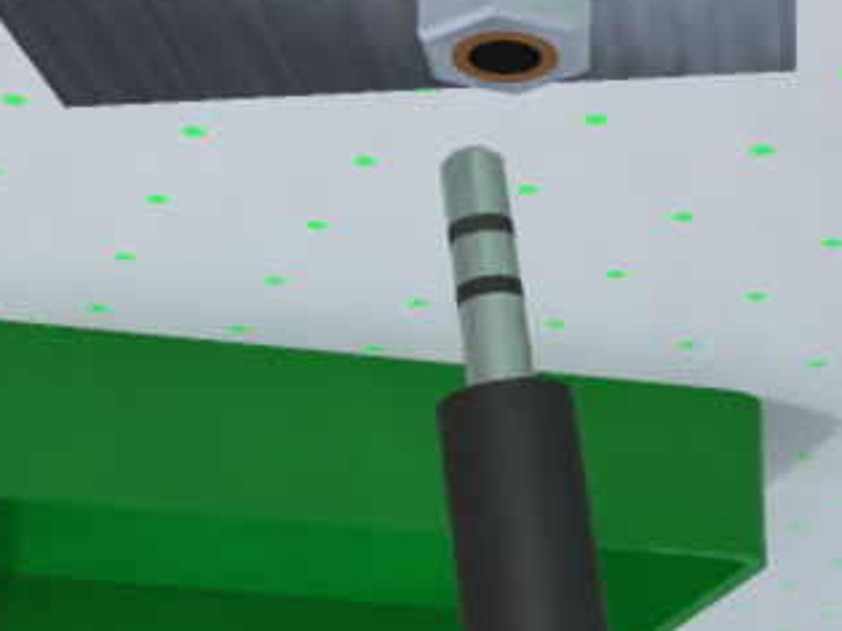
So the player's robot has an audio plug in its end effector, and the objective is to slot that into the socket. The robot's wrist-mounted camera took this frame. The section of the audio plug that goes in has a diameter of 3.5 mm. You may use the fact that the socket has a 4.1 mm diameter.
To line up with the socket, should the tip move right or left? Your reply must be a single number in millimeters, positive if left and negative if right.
-2
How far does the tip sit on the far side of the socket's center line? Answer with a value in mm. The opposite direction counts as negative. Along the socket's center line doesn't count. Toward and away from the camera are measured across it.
1
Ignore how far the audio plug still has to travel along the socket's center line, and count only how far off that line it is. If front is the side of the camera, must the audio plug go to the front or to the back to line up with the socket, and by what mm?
To the front, 1 mm.
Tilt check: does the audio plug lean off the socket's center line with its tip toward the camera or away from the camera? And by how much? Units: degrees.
away, 1°
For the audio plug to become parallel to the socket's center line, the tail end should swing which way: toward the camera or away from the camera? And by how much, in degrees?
away, 1°
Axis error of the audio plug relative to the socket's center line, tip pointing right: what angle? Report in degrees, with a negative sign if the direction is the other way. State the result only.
-9
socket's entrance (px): [504, 57]
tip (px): [470, 156]
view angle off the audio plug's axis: 64°
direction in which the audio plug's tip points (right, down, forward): [-0.11, -0.91, 0.39]
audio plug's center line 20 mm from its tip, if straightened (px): [460, 518]
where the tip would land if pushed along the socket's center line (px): [473, 66]
